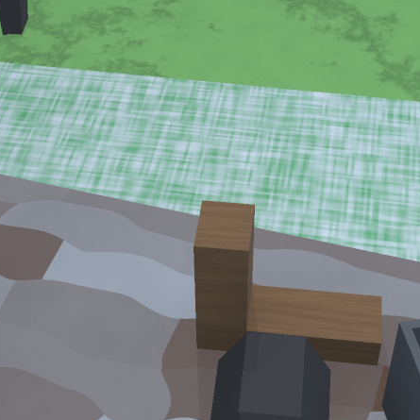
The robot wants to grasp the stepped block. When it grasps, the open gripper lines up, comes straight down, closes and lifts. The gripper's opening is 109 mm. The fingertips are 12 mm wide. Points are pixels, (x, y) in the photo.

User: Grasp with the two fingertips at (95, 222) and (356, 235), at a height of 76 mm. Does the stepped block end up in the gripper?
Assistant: No.
